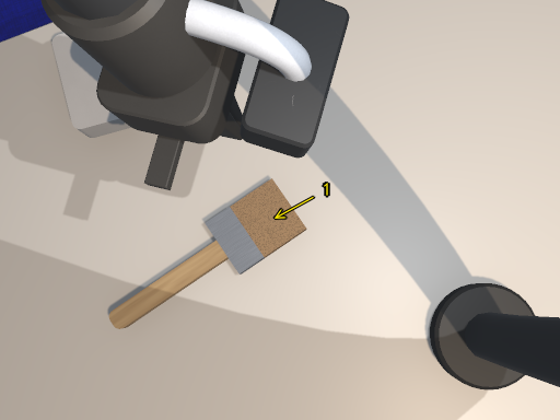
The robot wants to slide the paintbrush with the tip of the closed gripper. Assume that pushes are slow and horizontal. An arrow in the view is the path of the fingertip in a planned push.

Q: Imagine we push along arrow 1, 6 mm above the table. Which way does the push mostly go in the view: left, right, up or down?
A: left

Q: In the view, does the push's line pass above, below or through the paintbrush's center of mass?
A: Through it

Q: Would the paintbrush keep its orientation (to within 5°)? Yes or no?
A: Yes
